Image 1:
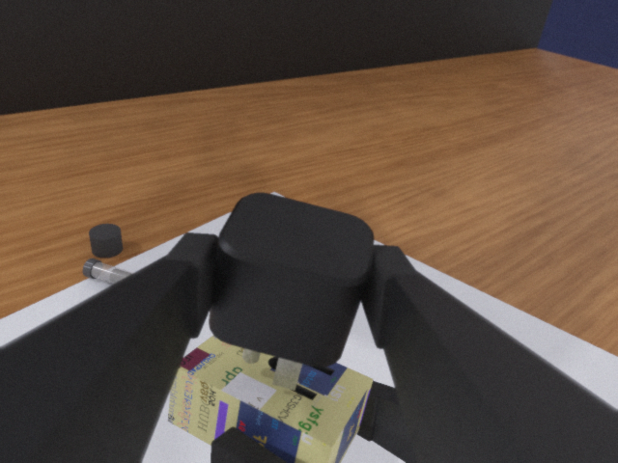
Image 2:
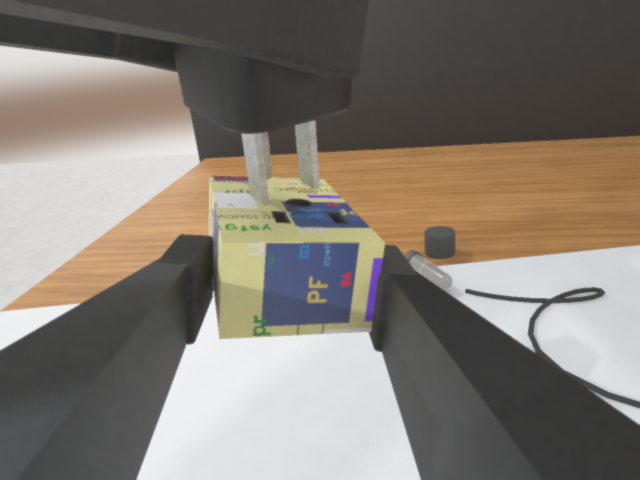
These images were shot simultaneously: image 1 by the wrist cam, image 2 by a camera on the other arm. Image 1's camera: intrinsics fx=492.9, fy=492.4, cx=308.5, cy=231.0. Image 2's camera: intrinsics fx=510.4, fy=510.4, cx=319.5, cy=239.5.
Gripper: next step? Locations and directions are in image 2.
Swing the held power adapter's rear end 9° right and 9° farther from the camera, pivoting on its tip. Twist it 19° clockwise, as seen from its rear end. Shift the held power adapter 7 mm right and 4 mm closer to the camera. Then slide it straight in.

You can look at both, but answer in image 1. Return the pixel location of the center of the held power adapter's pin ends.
[270, 363]

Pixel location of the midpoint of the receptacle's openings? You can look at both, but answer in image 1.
[296, 371]

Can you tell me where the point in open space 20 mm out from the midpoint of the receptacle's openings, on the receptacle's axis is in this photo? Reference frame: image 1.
[308, 313]

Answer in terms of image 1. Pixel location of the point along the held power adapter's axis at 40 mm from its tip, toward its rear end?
[296, 253]

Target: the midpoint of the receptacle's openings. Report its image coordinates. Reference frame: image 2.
[304, 210]

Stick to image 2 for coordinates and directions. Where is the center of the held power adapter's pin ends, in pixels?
[274, 186]

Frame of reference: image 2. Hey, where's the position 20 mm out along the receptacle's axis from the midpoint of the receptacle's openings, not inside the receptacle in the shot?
[312, 120]

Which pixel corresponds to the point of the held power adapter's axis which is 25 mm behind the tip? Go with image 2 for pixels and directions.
[261, 74]

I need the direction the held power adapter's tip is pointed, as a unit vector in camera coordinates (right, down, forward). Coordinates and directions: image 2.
[0.06, 0.87, 0.49]

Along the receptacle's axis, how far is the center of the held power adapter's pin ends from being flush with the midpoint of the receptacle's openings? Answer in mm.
4 mm

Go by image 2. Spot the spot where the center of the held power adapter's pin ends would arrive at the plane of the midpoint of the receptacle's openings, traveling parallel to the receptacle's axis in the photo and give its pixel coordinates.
[273, 202]

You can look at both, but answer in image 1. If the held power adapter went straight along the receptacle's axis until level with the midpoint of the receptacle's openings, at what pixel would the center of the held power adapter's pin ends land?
[268, 374]
